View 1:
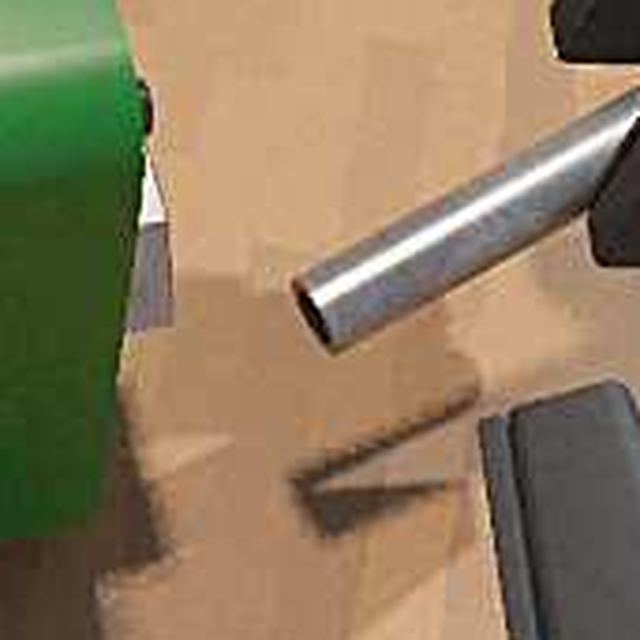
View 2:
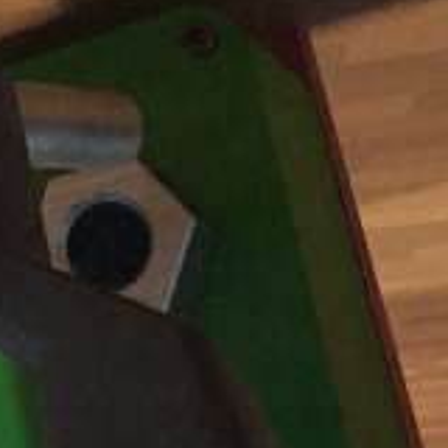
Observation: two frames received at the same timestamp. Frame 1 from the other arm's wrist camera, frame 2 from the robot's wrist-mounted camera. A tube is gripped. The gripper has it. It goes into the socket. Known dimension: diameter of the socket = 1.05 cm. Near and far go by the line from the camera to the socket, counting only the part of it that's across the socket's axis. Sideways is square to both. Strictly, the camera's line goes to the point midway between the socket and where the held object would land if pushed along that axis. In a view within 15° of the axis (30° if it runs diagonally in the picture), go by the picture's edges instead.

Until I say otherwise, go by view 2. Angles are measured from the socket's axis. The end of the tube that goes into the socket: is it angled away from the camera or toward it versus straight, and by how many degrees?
Toward the camera, 5°
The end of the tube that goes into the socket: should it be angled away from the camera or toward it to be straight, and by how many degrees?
Away from the camera, 5°
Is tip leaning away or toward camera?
toward
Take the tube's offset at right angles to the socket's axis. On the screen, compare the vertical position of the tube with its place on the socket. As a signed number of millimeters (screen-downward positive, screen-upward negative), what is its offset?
-11.6 mm
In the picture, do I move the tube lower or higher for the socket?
Move it lower in the picture.
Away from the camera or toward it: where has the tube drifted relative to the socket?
Toward it
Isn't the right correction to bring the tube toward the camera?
No
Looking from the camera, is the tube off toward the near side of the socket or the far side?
Near side
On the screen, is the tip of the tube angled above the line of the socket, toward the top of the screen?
Yes
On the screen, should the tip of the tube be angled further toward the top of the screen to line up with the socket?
No
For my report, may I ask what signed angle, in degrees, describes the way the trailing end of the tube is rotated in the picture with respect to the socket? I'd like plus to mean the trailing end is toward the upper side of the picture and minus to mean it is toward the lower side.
-18°
